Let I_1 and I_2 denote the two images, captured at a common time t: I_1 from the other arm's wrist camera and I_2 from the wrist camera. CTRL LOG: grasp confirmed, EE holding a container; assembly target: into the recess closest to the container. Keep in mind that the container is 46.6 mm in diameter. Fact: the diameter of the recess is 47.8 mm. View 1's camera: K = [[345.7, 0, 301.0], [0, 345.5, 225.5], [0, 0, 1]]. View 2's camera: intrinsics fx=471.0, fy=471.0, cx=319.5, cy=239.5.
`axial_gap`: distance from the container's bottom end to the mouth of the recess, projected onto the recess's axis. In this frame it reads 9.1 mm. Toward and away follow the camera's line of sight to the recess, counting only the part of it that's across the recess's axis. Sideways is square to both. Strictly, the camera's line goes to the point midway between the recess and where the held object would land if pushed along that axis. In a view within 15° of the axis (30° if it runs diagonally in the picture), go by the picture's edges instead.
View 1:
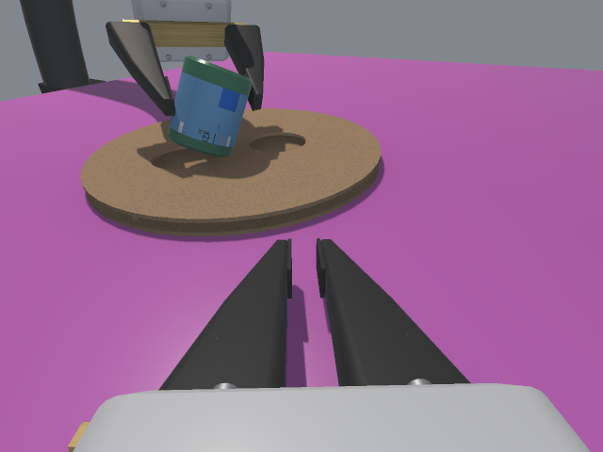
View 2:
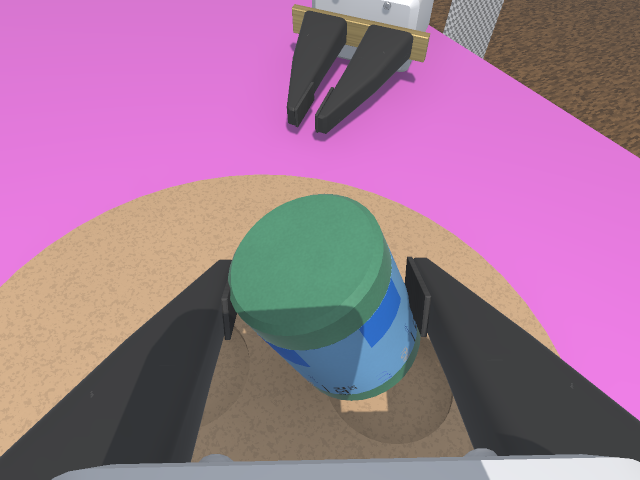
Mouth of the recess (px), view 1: [183, 156]
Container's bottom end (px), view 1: [200, 146]
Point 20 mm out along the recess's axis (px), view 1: [178, 130]
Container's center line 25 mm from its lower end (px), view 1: [208, 112]
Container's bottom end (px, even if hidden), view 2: [357, 338]
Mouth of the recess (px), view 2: [388, 376]
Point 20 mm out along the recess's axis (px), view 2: [399, 350]
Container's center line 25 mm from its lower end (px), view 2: [335, 306]
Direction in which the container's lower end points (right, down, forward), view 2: [0.35, 0.57, 0.75]
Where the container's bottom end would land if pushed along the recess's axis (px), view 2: [354, 350]
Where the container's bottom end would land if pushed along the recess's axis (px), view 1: [202, 158]

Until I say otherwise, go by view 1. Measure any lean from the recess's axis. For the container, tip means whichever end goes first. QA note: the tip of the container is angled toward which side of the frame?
Left

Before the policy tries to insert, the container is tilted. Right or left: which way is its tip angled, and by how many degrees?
Left, 24 degrees

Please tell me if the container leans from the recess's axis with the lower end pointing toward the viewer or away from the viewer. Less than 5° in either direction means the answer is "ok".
Toward

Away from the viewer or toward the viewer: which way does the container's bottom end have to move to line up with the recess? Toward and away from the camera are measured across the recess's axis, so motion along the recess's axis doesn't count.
Away

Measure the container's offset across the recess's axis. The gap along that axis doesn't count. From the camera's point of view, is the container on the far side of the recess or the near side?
The near side

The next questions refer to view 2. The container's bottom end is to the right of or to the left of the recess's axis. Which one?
Left

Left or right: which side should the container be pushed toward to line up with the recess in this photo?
right
